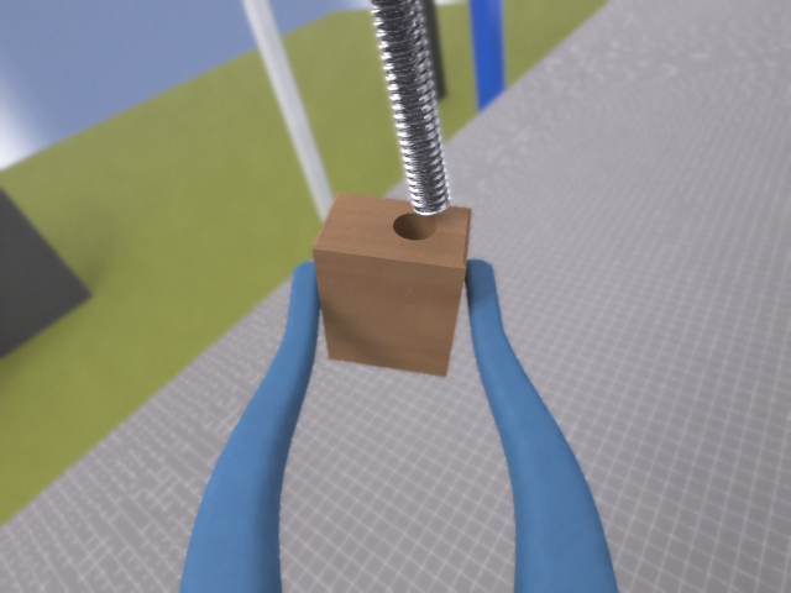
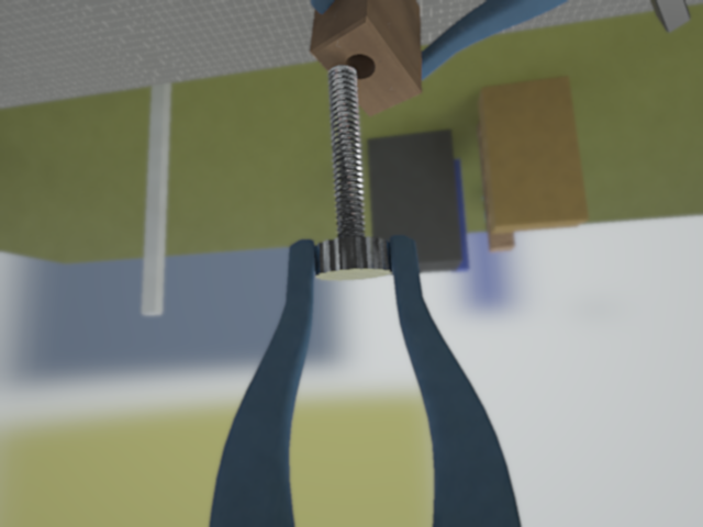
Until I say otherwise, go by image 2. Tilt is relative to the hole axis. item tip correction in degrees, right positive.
7
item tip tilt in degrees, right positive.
-7
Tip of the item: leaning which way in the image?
Left
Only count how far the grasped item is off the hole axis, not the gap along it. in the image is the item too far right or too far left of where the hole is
too far left
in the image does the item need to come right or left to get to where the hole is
right
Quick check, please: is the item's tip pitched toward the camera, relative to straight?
Yes
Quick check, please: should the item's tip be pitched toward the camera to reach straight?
No
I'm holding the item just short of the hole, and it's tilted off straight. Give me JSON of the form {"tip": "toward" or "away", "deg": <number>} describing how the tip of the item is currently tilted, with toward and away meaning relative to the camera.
{"tip": "toward", "deg": 12}
